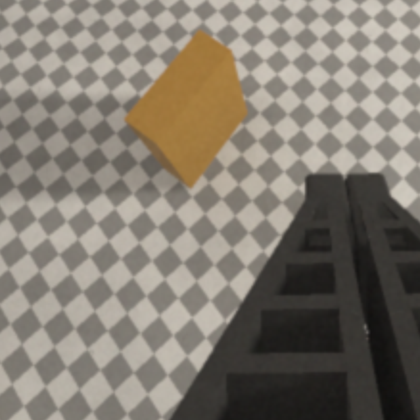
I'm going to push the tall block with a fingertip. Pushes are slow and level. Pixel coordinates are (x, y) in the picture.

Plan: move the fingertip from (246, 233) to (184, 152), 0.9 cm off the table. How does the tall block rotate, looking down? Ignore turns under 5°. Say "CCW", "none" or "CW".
CW
